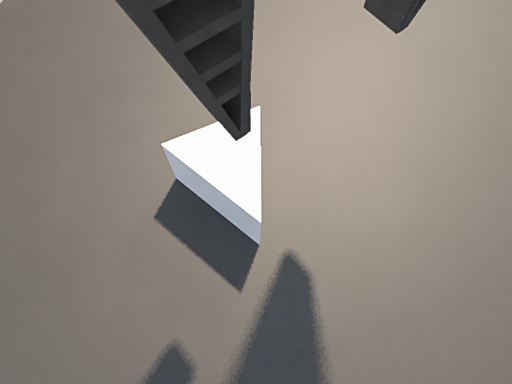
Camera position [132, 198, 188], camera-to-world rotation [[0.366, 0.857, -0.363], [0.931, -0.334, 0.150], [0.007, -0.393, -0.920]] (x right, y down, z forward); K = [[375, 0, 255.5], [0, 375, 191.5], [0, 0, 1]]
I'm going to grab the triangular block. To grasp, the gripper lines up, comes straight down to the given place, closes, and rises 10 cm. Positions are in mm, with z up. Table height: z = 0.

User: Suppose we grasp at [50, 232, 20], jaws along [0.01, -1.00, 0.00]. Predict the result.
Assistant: A finger hits the triangular block on the way in.
